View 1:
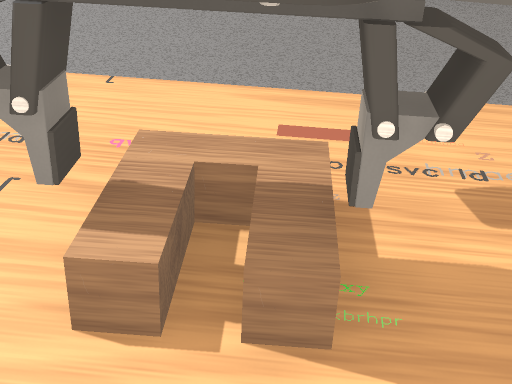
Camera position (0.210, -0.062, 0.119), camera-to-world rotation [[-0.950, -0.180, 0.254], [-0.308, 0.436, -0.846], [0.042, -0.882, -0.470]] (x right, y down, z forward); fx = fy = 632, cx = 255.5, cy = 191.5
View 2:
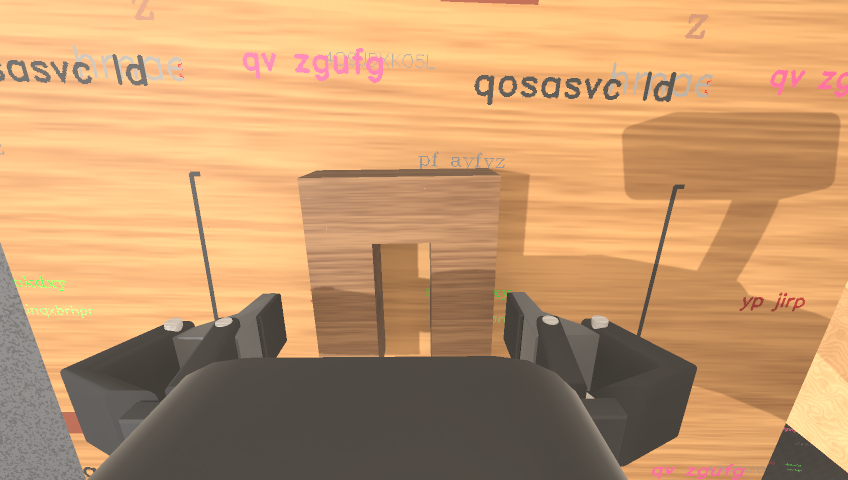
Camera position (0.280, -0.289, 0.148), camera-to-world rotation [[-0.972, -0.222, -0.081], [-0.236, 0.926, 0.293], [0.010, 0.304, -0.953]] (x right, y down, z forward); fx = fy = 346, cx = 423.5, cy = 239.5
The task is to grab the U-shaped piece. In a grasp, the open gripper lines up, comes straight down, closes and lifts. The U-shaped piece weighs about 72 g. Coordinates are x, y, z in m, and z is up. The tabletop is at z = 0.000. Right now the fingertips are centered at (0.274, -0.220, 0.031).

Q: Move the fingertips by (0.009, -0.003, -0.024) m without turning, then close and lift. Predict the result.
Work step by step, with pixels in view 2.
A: Open fingertips: (285, 278) and (475, 277)
Their height above the table: 0.007 m
Way in: a finger hits the U-shaped piece at (484, 272).
Answer: A finger hits the U-shaped piece on the way in.

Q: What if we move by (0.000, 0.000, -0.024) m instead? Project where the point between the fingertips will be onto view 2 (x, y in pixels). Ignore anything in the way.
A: (398, 288)

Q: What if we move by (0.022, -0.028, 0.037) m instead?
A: (322, 279)

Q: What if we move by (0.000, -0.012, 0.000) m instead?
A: (401, 289)

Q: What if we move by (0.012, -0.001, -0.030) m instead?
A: (373, 275)

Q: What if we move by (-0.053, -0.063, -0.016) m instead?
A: (568, 181)
